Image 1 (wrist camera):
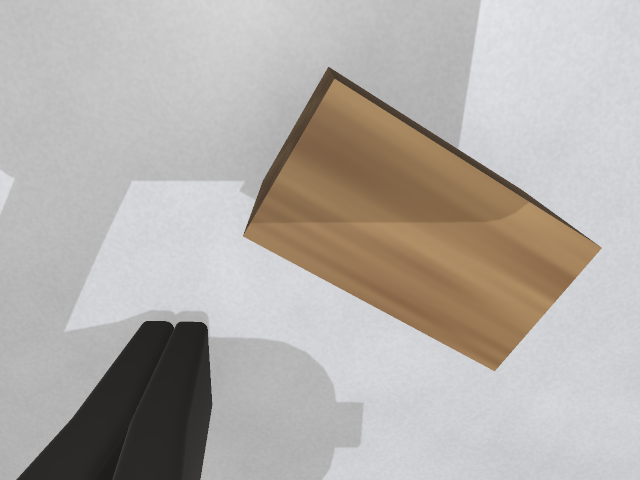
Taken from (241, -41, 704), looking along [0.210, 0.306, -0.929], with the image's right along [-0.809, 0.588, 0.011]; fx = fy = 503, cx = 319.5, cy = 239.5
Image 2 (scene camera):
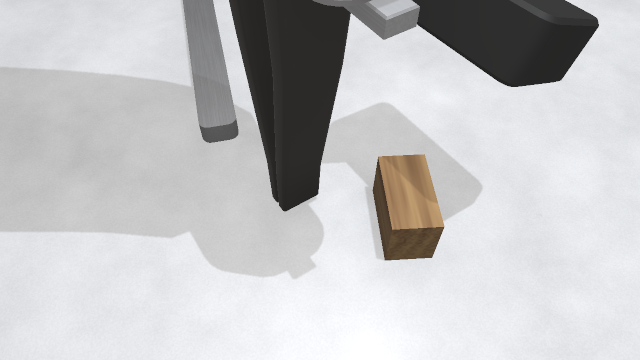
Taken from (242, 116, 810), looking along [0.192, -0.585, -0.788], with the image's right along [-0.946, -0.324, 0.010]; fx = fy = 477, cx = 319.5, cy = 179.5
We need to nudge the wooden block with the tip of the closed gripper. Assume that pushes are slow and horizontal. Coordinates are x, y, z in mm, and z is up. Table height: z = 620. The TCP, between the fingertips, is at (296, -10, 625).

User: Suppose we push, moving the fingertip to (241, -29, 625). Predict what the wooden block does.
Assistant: It slides, and turns clockwise by about 60° (seen from above).

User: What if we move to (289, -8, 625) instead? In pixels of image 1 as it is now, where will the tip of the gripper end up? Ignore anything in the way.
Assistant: (213, 357)
